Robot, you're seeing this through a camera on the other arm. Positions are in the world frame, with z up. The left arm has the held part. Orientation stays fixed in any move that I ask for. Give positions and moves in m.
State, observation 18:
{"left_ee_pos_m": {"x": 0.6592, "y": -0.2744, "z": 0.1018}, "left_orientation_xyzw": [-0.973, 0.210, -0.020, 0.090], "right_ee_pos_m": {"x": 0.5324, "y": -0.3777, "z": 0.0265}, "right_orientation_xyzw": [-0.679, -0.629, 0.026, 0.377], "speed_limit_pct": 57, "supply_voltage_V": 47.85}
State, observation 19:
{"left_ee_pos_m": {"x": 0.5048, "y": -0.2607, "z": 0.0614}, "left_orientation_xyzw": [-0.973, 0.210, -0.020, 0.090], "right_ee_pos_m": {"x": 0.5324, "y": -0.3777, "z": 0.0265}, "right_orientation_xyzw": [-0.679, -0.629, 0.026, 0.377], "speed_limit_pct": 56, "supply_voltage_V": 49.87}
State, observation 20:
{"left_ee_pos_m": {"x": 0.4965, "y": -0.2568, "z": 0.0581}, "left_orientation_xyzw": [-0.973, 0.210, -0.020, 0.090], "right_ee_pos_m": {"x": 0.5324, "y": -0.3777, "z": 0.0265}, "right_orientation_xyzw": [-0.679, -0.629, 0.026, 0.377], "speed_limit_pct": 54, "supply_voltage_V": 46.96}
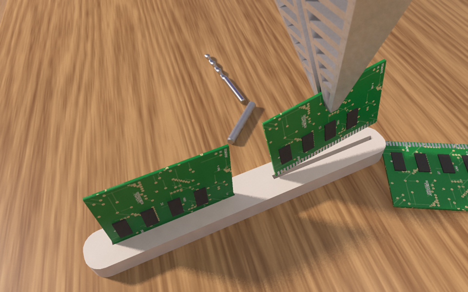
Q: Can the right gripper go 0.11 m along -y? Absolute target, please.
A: {"x": 0.5324, "y": -0.4877, "z": 0.0265}
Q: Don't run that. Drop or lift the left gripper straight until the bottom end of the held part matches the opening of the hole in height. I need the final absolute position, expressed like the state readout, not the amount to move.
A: {"x": 0.4965, "y": -0.2568, "z": 0.0504}
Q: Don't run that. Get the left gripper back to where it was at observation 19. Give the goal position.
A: {"x": 0.5048, "y": -0.2607, "z": 0.0614}
